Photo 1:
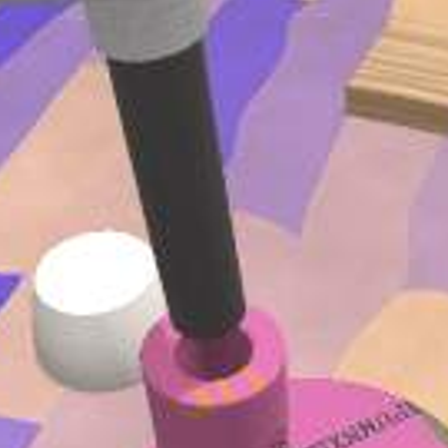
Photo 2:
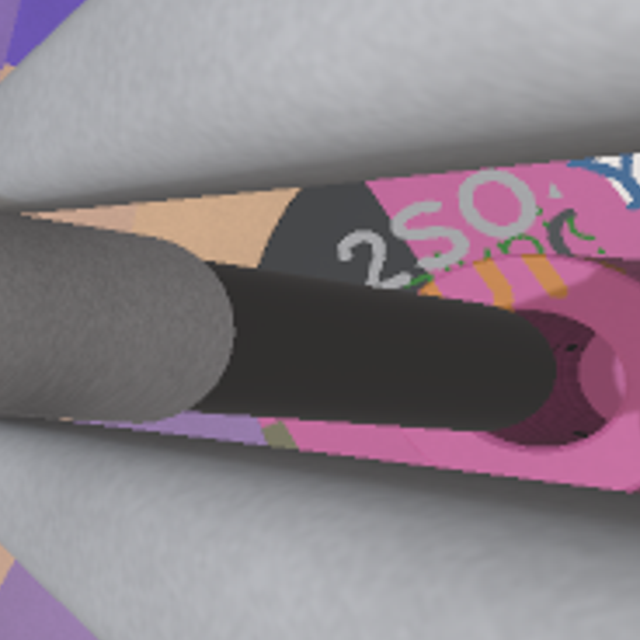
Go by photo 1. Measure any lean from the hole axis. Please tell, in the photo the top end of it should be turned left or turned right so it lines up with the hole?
right
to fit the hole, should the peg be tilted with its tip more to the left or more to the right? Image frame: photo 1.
left
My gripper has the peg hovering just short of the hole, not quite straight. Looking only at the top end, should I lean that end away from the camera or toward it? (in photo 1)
Away from the camera.
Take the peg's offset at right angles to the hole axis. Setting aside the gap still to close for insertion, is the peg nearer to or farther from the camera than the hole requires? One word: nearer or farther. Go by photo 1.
nearer
